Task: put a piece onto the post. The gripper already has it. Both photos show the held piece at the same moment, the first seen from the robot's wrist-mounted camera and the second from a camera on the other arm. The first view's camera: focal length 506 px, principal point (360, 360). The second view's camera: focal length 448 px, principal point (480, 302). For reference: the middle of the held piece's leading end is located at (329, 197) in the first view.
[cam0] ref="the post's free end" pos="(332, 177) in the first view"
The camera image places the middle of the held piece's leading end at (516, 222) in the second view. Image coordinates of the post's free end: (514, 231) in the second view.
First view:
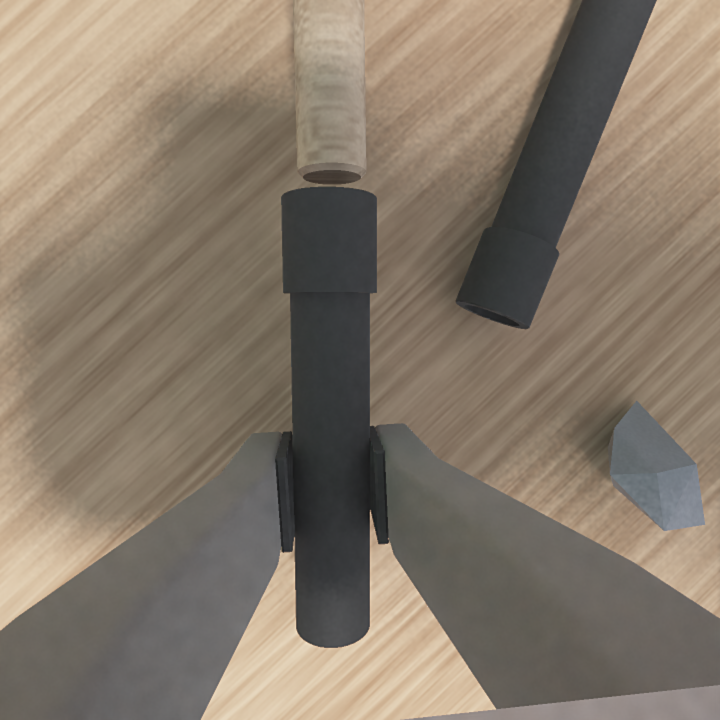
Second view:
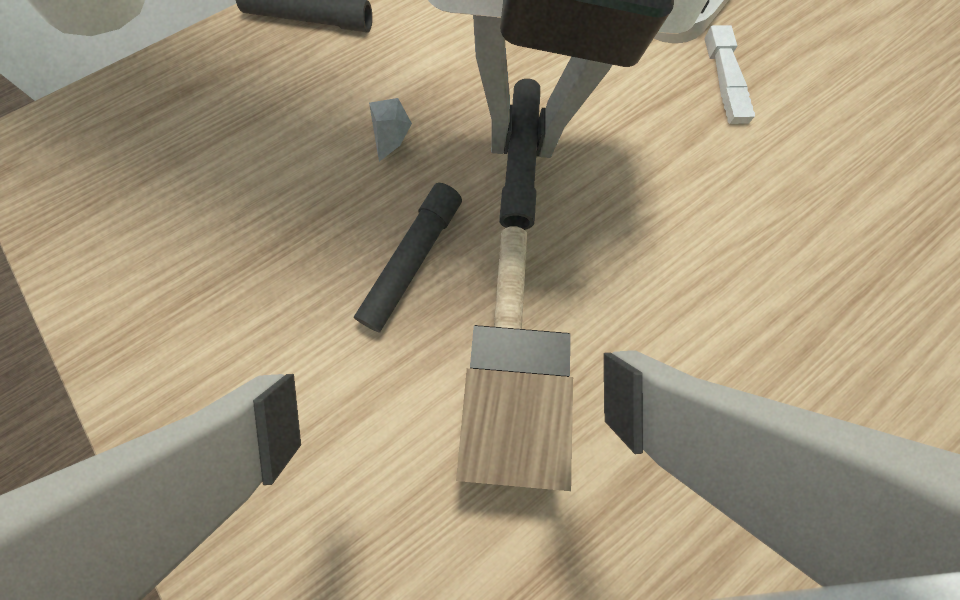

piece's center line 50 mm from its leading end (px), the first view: (331, 433)
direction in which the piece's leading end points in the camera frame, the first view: [0.00, -0.99, -0.11]
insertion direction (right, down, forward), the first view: [-0.01, -0.99, -0.11]
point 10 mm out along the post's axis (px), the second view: (515, 215)
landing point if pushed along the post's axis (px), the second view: (516, 229)
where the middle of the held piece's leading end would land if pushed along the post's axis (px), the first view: (328, 174)

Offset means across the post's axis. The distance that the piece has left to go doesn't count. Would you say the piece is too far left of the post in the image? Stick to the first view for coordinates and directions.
Yes

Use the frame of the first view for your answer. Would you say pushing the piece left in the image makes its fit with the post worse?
Yes

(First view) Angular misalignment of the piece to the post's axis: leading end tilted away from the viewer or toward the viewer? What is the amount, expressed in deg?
0 deg
